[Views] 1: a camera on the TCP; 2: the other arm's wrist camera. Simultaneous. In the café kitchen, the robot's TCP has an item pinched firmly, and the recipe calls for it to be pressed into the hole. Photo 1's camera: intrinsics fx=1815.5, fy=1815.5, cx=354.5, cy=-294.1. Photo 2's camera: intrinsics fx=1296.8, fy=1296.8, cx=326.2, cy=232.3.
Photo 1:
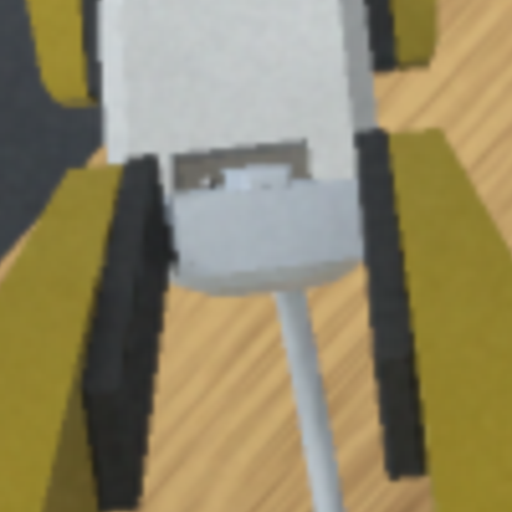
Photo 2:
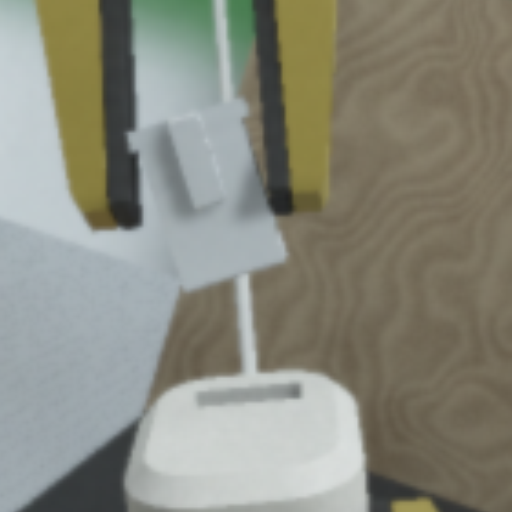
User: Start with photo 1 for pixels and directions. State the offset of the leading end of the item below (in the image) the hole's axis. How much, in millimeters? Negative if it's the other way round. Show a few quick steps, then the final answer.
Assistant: Leading end at [234, 217], hole at [241, 176]
Gap along the axis ≈ 11.9 mm
Pushed straight in, it lands at [246, 227]
Its miss has a component of 50.5 px down in the image
Scale that way ≈ 12.78 px/mm
Offset = 50.5 / 12.78 = 4.0 mm
Final answer: 4.0
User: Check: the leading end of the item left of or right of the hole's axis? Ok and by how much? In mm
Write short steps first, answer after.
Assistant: Leading end at [234, 217], hole at [241, 176]
Gap along the axis ≈ 11.9 mm
Pushed straight in, it lands at [246, 227]
Its miss has a component of 6.4 px right
Scale that way ≈ 12.34 px/mm
Offset = 6.4 / 12.34 = 0.5 mm
Final answer: right, 0.5 mm
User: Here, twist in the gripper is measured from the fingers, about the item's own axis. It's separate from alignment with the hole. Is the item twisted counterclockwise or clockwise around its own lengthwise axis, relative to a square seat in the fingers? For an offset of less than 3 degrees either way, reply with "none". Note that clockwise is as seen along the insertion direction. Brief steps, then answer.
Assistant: Across its leading end, its midline runs from [231, 186] to [236, 248]
Square in the fingers, that would run from [231, 186] to [237, 248]
So it's rolled about 1° clockwise
Final answer: none
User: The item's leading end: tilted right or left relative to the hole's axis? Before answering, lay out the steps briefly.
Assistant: Leading end at [234, 217]
10 mm back along its center line: [254, 222]
If it were straight, that would be at [222, 207]
The difference has a component of 32.5 px right
At about 14.44 px/mm, that's 32.5 / 14.44 = 2.3 mm
Its tail end leans asin(2.3 / 10) = 13° that way, so its leading end points left
Final answer: left
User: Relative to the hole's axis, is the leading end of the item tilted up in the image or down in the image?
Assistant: up
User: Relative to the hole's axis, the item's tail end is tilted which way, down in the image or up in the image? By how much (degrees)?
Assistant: down, 6 degrees
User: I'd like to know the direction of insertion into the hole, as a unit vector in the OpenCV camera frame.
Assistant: [0.02, 0.33, 0.94]
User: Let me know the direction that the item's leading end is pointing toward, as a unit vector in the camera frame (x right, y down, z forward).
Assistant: [-0.21, 0.23, 0.95]
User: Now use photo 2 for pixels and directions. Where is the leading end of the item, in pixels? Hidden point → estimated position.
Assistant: [236, 274]
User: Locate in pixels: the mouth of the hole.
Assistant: [247, 394]
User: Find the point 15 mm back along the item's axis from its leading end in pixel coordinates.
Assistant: [192, 138]
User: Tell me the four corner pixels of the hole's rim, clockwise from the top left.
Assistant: [195, 391], [301, 381], [302, 397], [192, 408]
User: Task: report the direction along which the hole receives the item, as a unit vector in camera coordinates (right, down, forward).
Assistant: [0.08, 0.97, 0.23]
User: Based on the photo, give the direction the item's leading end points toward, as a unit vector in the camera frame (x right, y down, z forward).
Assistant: [0.30, 0.95, 0.11]
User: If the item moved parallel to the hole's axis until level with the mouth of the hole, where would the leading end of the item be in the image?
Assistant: [248, 381]
